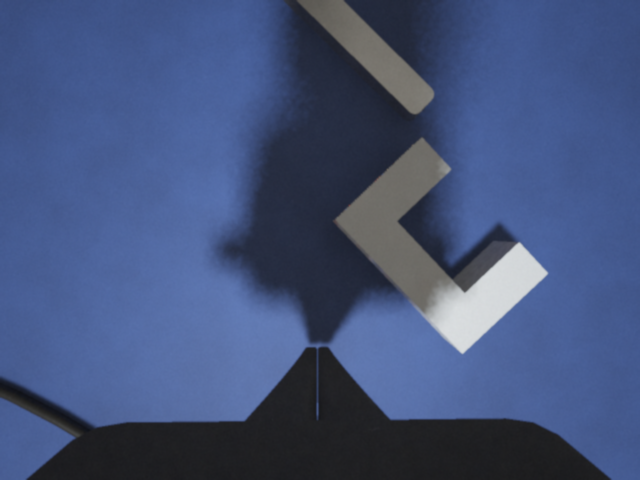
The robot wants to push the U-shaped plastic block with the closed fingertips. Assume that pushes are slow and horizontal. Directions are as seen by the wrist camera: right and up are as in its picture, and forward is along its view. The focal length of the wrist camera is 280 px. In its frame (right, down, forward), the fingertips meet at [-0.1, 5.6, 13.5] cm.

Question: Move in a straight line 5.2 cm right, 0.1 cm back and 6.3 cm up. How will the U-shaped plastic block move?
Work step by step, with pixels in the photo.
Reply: The push goes from [317, 356] to [425, 225].
In the photo, it goes mostly up.
The center of mass is at [426, 252].
The push's line passes left of the center of mass.
Pushing up, left of the center of mass, turns it clockwise.
Answer: It slides, and turns clockwise by about 30° (seen from above).
